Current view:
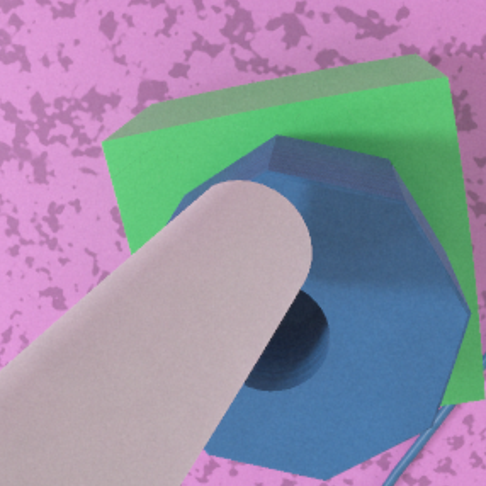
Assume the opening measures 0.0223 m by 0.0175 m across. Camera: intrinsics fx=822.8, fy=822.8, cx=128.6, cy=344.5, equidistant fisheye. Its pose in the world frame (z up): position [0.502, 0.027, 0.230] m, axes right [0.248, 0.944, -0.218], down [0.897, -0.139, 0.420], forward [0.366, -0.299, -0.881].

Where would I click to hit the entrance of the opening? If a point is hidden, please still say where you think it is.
x=269, y=337

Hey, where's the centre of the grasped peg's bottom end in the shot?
x=244, y=246

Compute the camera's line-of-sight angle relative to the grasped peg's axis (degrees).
26°

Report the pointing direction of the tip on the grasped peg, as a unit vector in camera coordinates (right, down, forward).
[0.40, -0.44, 0.80]

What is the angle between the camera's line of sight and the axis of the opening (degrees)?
25°

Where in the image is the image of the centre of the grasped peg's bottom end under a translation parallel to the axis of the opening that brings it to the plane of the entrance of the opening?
x=251, y=223

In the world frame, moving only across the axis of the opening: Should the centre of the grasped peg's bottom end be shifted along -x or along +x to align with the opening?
+x

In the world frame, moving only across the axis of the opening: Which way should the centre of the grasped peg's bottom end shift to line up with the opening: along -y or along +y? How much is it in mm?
-y, 0.9 mm

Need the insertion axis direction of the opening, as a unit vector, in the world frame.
[0.00, 0.00, -1.00]

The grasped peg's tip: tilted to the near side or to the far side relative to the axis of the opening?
Near side

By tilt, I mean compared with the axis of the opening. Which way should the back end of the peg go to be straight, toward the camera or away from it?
Toward the camera, by 4°.

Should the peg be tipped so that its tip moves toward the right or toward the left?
Its tip should move toward the left.

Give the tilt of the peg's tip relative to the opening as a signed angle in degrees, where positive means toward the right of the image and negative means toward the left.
+11°

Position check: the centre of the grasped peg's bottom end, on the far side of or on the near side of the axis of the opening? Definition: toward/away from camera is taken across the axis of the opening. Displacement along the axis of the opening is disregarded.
Near side

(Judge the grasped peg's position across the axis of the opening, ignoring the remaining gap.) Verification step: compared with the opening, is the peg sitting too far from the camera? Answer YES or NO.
NO

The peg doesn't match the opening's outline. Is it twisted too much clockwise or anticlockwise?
clockwise

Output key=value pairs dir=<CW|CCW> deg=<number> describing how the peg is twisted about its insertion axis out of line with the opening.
dir=CW deg=18
